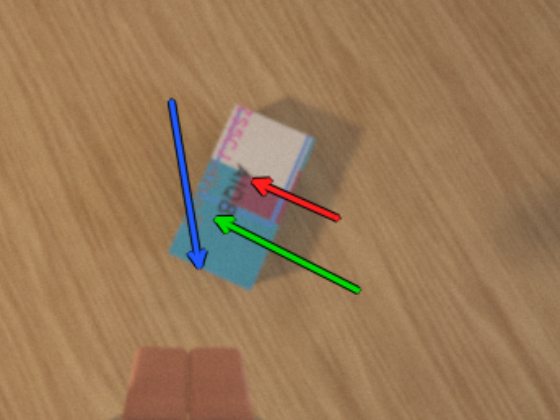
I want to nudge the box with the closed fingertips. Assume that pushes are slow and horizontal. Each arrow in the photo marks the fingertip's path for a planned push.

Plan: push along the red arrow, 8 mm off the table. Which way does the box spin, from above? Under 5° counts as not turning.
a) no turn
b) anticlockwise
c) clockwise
b

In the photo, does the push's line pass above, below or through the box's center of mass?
Above it

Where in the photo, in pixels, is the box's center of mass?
(239, 198)

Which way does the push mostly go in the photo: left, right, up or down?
left
